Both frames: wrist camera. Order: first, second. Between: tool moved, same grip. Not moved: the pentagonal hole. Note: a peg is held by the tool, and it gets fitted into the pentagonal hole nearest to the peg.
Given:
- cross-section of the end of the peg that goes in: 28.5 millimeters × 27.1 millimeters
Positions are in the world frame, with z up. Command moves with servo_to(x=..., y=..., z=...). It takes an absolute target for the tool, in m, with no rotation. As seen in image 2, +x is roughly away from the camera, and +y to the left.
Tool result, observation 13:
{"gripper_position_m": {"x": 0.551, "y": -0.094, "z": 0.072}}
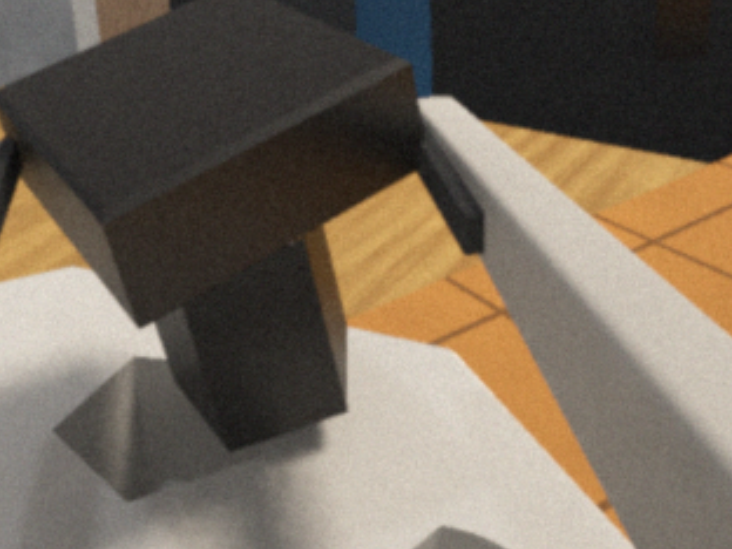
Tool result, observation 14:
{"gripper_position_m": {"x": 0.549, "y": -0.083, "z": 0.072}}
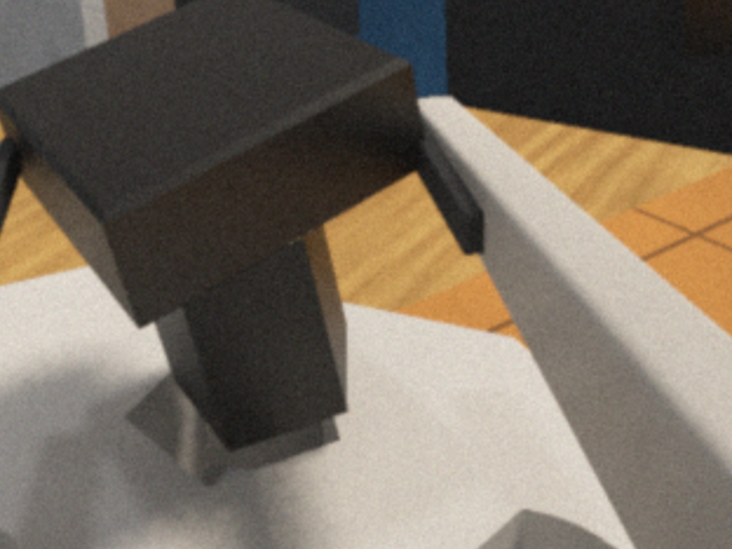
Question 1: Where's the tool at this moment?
{"x": 0.549, "y": -0.083, "z": 0.072}
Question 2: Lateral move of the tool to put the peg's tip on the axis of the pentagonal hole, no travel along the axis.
servo_to(x=0.549, y=-0.078, z=0.072)
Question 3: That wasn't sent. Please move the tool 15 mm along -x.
servo_to(x=0.534, y=-0.083, z=0.072)
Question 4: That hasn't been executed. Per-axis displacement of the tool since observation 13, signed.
{"x": -0.002, "y": 0.011, "z": 0.000}
